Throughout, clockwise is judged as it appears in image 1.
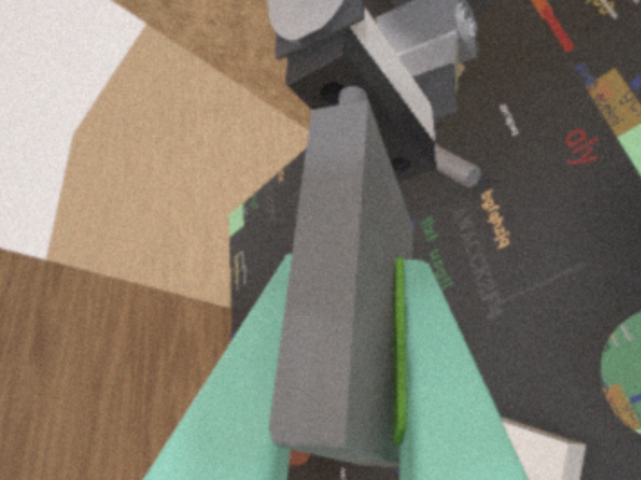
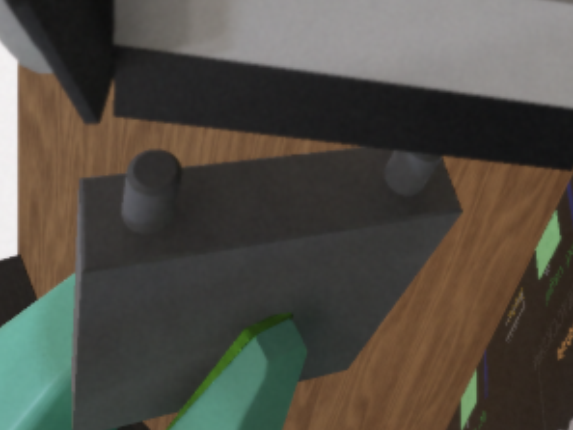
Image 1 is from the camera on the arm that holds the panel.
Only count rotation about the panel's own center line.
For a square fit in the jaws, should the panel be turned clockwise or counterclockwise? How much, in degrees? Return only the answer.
18° clockwise
